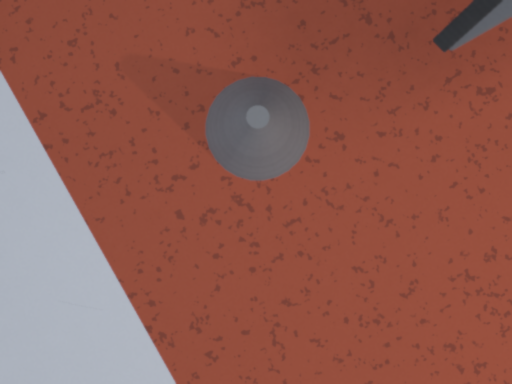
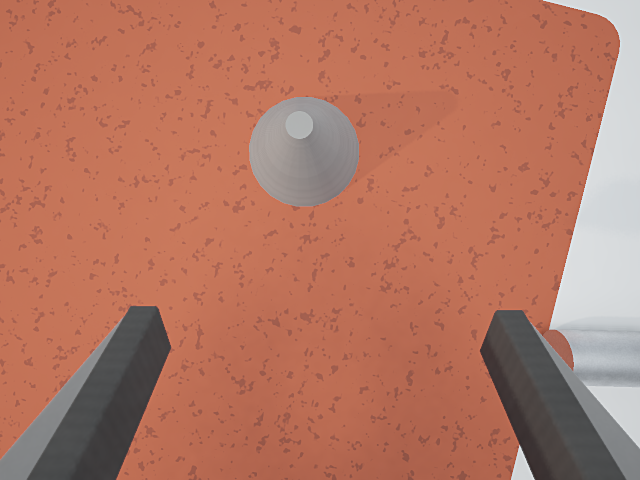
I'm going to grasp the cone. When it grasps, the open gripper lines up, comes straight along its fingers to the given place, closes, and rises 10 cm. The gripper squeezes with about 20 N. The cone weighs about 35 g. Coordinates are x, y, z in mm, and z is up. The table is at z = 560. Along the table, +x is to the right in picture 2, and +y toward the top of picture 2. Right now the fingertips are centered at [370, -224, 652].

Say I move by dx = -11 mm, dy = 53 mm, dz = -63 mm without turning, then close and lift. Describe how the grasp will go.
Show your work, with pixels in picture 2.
Open fingertips: [204, 164] and [390, 166]
Their height above the table: 28 mm
Way in: clear.
The fingers overlap it by 3 mm from their tips.
They only catch its edge, so the first finger pushes it aside.
Answer: A finger catches its edge, and pushes it aside.

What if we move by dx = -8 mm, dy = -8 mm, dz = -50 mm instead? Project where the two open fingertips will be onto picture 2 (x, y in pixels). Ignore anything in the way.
[199, 317] and [404, 319]

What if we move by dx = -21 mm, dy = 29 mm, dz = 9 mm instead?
[50, 202] and [406, 206]

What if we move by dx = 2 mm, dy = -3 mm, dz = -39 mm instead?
[219, 311] and [442, 313]
